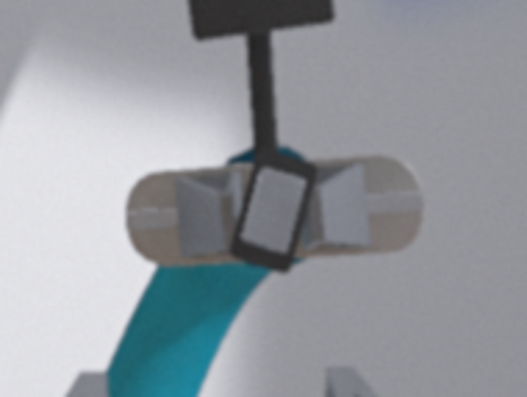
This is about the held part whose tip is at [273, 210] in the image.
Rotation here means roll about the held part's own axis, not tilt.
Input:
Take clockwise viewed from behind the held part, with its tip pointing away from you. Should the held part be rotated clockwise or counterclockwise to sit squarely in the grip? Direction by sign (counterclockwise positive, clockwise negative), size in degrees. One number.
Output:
-21
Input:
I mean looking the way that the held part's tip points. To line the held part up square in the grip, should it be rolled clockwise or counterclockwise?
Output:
clockwise
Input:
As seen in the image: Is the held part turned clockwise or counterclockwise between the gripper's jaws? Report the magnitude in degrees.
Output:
21° clockwise
